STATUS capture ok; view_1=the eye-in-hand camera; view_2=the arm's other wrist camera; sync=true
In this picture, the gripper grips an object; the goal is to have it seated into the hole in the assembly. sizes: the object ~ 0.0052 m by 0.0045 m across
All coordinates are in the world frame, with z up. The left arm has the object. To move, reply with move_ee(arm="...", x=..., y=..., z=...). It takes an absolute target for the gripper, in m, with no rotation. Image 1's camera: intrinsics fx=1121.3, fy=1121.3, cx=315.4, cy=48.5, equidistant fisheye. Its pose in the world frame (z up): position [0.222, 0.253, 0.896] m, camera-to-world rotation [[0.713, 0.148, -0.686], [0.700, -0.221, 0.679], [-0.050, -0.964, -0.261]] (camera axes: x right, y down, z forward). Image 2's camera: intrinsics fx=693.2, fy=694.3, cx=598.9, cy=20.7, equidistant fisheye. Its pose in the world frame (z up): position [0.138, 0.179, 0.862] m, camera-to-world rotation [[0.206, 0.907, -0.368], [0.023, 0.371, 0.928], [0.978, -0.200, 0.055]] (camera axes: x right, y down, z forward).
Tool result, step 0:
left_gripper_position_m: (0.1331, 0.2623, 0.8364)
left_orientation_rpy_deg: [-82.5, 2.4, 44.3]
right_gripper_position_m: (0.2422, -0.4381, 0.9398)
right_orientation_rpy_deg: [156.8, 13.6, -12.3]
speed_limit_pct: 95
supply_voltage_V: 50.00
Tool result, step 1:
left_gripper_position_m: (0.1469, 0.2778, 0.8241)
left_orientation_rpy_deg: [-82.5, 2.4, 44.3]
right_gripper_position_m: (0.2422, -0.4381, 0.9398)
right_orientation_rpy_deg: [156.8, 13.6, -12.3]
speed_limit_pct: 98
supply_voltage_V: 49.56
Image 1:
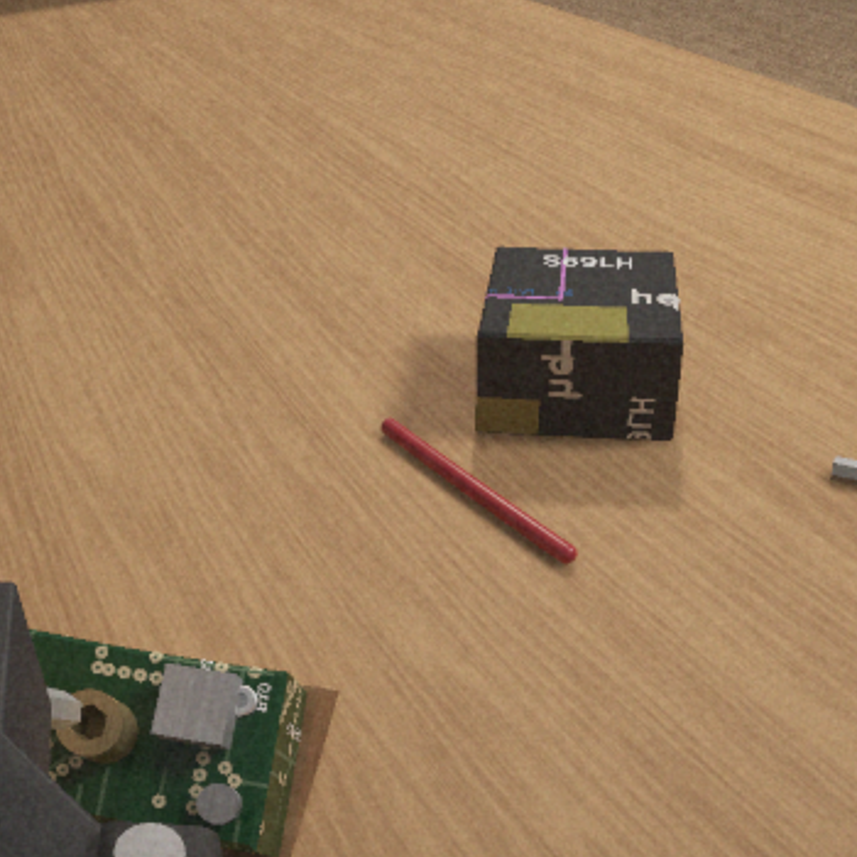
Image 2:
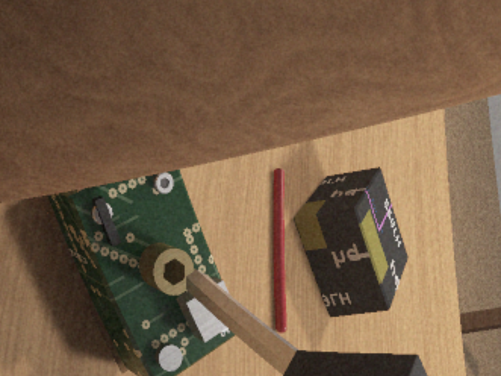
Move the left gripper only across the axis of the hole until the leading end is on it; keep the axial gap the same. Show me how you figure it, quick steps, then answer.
Now at (0.1469, 0.2778, 0.8241)
Move by (-0.0001, 0.0001, 0.0001)
x: 0.1469 - 0.0001 = 0.1468
y: 0.2778 + 0.0001 = 0.2779
z: 0.8241 + 0.0001 = 0.8242
Final answer: move_ee(arm="left", x=0.1468, y=0.2779, z=0.8242)
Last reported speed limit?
98%
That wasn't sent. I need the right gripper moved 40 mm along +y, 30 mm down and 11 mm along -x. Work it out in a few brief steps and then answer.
Now at (0.2422, -0.4381, 0.9398)
Move by (-0.0110, 0.0400, -0.0300)
x: 0.2422 - 0.0110 = 0.2312
y: -0.4381 + 0.0400 = -0.3981
z: 0.9398 - 0.0300 = 0.9098
Final answer: move_ee(arm="right", x=0.2312, y=-0.3981, z=0.9098)
